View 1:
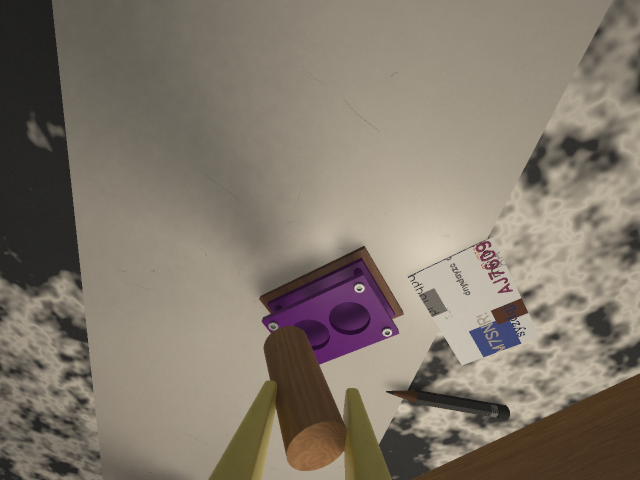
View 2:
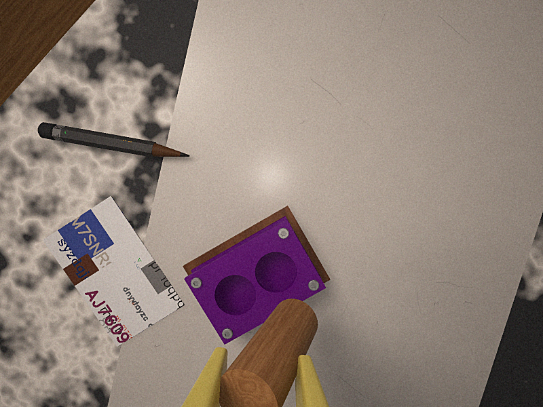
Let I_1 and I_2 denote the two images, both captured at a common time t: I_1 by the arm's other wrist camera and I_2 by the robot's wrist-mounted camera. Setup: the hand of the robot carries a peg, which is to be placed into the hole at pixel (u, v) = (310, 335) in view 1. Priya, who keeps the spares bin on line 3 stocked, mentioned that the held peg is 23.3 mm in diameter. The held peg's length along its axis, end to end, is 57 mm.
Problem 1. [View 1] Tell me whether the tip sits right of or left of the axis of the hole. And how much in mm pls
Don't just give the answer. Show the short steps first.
Tip at [286, 345], hole at [310, 335]
Gap along the axis ≈ 26.6 mm
Pushed straight in, it lands at [293, 312]
Its miss has a component of 20.4 px left
Scale that way ≈ 1.65 px/mm
Offset = 20.4 / 1.65 = 12.4 mm
So: Left, 12.4 mm

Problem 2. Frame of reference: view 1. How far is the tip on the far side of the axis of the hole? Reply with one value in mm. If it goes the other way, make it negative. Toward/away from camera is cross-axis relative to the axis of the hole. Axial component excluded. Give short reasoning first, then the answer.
View 1: tip at [286, 345], hole at [310, 335]
View 2: tip at [295, 320], hole at [275, 272]
Let g be the gap along the axis, d the offset away from view 1's camera, and s the offset to the right in view 1
s ≈ -12.3 mm
In view 1 it looks 6.4 mm out along the axis: 0.67 g + 0.74 d + 0.03 s = 6.4
In view 2 it looks 24.3 mm out along the axis: 0.29 g - 0.93 d - 0.21 s = 24.3
Solving: g = 26.7 mm, d = -15.0 mm
So: -15.0

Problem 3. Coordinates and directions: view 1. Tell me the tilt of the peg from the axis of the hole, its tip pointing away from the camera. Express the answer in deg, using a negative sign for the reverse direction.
+8

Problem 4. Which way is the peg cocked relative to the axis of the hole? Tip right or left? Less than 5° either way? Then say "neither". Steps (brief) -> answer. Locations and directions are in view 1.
Tip at [286, 345]
50 mm back along its center line: [312, 428]
If it were straight, that would be at [264, 441]
The difference has a component of 45.5 px right
At about 2.65 px/mm, that's 45.5 / 2.65 = 17.2 mm
Its rear end leans asin(17.2 / 50) = 20° that way, so its tip points left
So: Left
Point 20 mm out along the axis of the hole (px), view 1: [306, 360]
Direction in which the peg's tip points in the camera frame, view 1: [-0.30, -0.34, 0.89]
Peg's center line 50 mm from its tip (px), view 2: [255, 386]
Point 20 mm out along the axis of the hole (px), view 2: [276, 283]
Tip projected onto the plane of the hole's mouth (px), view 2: [291, 300]
